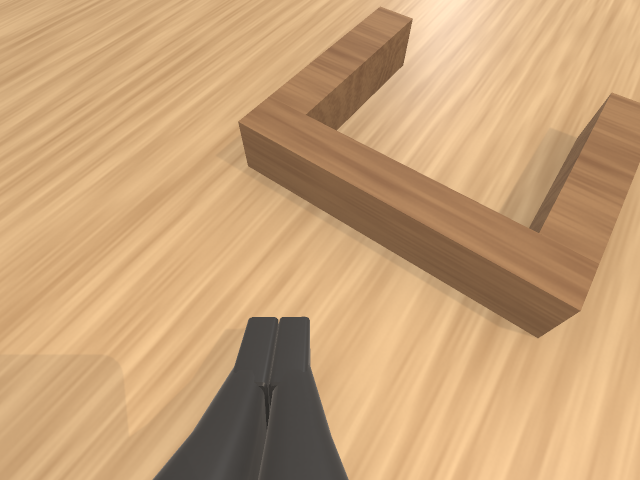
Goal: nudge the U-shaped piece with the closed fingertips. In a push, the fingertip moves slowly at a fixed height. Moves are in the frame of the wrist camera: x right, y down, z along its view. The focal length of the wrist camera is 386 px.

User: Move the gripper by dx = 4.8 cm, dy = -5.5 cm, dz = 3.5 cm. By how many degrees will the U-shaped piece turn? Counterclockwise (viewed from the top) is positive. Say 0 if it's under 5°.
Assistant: 0

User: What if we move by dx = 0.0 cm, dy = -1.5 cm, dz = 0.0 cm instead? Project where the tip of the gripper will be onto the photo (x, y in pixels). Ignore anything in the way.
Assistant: (278, 288)
